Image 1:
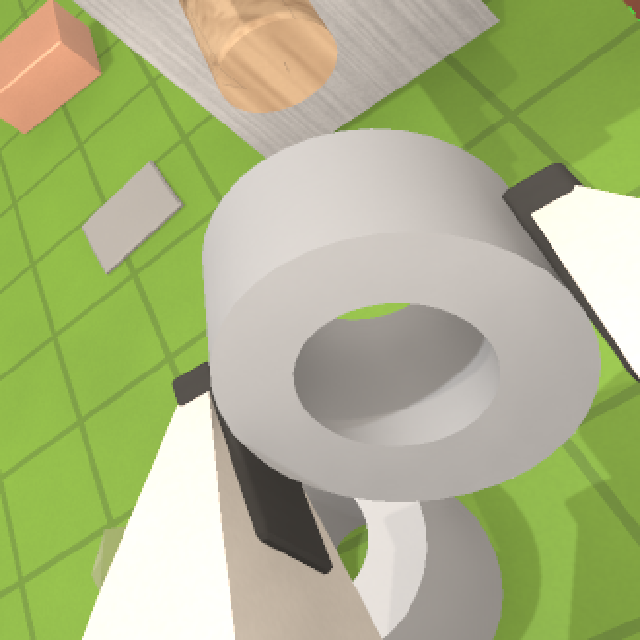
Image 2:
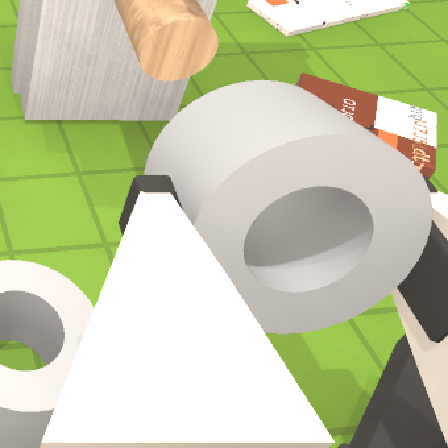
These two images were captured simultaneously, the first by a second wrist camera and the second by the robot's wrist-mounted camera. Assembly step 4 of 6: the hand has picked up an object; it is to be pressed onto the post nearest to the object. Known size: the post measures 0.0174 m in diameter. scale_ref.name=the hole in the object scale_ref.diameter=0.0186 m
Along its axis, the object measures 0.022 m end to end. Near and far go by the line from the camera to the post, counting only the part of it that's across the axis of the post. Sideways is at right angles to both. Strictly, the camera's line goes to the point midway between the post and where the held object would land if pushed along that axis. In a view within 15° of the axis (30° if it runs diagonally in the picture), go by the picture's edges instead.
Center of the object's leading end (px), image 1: (356, 257)
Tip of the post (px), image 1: (276, 67)
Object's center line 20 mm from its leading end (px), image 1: (389, 366)
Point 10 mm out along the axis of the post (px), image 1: (298, 108)
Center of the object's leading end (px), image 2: (241, 171)
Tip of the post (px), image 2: (178, 51)
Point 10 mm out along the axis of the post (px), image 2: (192, 79)
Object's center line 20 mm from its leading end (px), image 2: (301, 234)
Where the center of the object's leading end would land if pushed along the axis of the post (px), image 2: (175, 39)
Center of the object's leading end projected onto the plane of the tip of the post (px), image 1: (255, 62)
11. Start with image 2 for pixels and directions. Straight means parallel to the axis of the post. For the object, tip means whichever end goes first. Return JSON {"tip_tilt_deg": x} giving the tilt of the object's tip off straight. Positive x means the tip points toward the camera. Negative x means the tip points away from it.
{"tip_tilt_deg": -16}
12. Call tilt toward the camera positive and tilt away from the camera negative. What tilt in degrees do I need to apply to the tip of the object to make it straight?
+16°
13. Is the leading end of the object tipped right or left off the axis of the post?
Left
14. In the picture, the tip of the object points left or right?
left
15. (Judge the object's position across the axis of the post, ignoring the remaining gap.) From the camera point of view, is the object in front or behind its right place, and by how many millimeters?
In front, 3.6 mm
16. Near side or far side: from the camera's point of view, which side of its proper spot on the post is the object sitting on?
Near side
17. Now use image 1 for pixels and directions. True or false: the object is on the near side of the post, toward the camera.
True
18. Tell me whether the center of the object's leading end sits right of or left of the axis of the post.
Left
